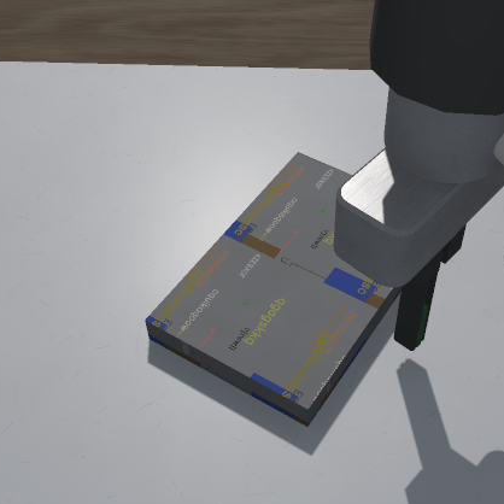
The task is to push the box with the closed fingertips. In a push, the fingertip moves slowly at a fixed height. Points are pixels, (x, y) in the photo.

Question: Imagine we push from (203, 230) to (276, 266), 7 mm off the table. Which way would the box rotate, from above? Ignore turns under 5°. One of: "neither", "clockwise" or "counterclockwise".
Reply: neither
